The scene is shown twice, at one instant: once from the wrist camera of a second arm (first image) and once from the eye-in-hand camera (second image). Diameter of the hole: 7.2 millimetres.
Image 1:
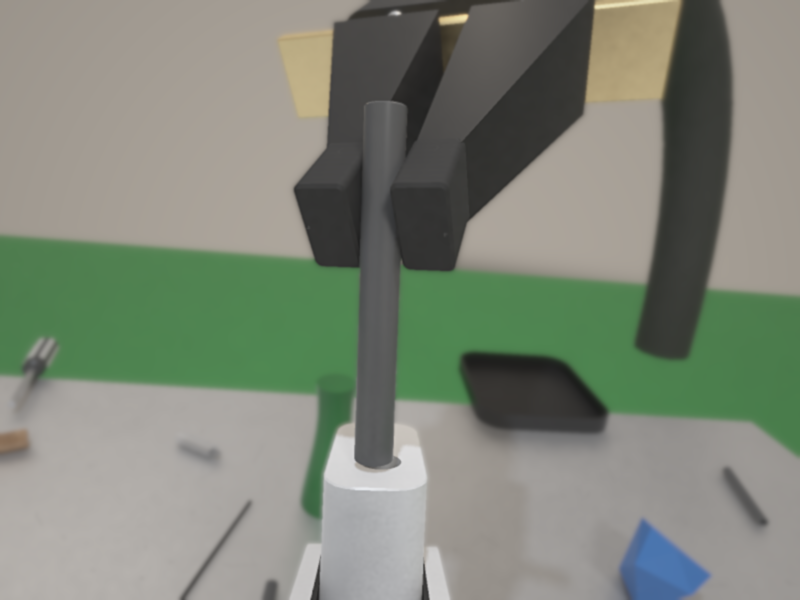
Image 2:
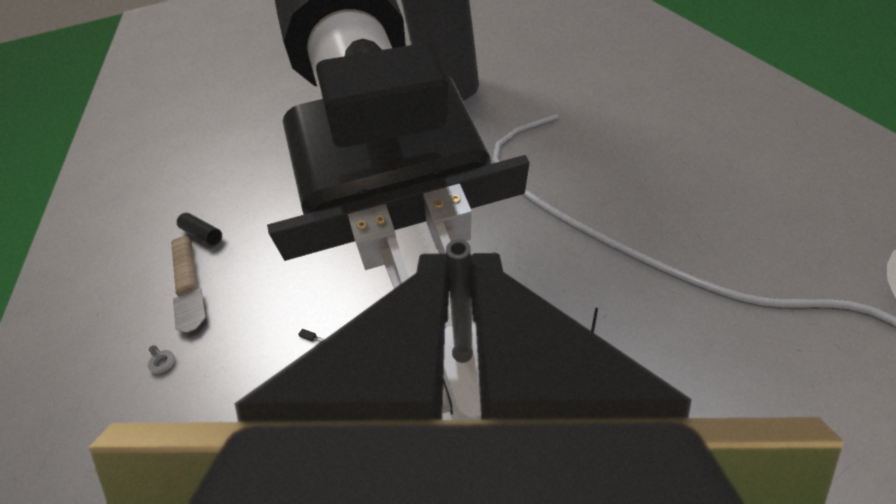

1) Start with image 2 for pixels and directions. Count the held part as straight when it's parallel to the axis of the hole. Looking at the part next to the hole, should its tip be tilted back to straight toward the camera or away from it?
Its tip should be tilted back away from the camera.
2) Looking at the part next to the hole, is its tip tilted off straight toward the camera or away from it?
Its tip is tilted off toward the camera.
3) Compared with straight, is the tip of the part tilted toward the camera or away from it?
The tip is tilted 4.9° toward the camera.
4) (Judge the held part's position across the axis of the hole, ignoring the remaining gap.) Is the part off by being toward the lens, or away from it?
Away from the lens, 3 mm.
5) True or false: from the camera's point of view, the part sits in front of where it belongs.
False
